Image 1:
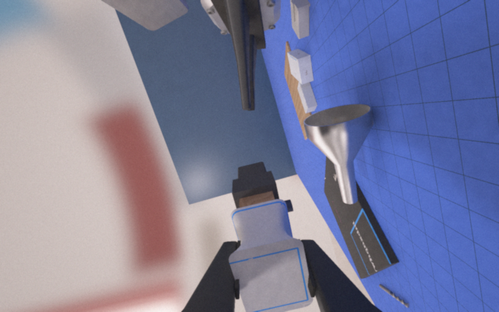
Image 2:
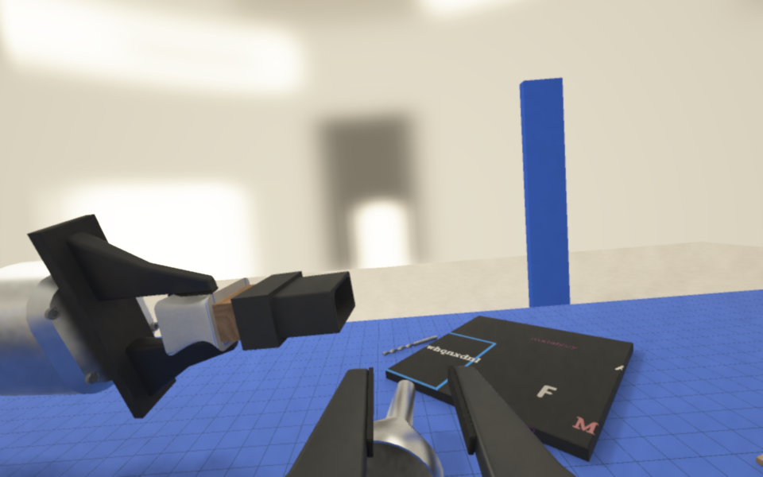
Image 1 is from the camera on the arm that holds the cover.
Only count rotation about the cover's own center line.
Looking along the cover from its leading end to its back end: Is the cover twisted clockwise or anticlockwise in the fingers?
clockwise
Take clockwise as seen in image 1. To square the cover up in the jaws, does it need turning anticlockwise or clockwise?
clockwise
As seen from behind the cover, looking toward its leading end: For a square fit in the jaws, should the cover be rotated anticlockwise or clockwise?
clockwise
